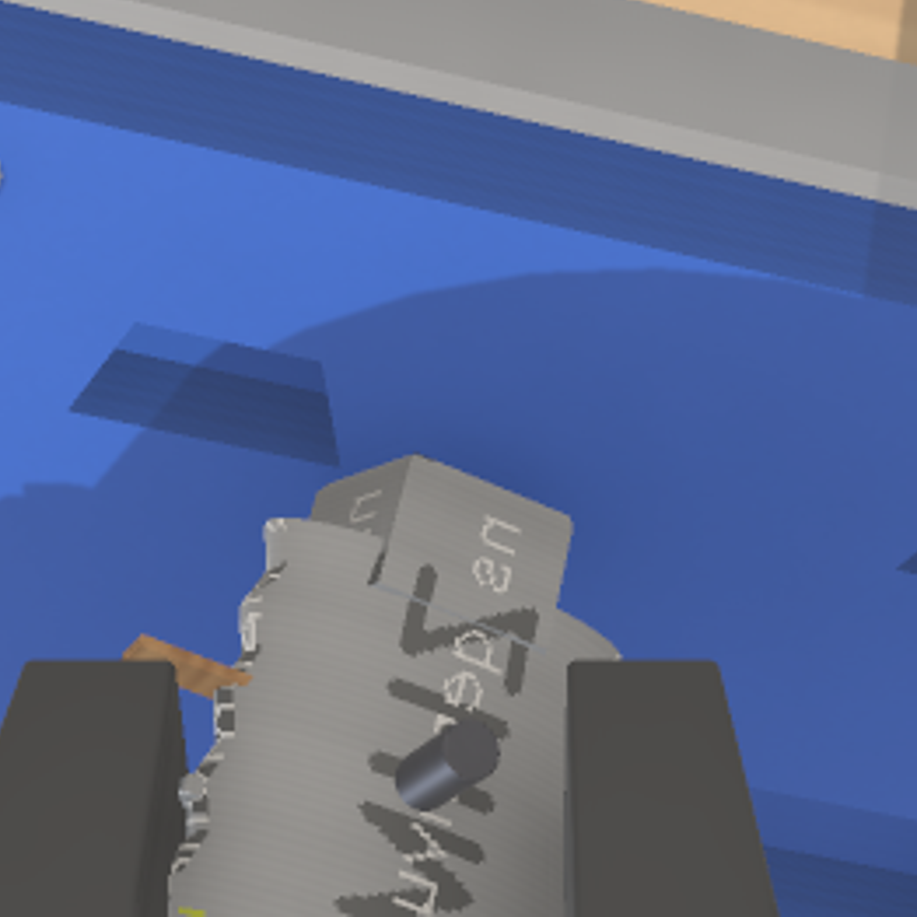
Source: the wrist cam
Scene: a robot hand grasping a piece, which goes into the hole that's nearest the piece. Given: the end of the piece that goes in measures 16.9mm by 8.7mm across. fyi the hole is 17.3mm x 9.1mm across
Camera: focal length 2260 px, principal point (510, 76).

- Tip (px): (466, 508)
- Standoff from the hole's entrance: 2 mm
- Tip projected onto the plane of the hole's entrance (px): (468, 489)
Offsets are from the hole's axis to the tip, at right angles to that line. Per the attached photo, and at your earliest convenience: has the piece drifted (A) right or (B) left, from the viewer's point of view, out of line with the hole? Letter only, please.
A
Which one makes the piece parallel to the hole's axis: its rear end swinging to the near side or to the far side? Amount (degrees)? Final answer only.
14° to the near side
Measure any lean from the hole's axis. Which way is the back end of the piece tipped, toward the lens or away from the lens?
Away from the lens
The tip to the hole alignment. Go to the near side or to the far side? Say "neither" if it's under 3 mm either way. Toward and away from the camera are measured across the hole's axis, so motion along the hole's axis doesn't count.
Near side
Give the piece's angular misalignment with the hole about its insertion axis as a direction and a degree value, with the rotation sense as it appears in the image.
clockwise 13 deg
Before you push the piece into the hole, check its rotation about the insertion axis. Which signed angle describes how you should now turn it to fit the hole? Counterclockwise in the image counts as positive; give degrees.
+13°
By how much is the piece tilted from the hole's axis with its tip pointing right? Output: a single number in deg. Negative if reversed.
7
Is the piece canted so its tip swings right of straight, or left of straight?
Right
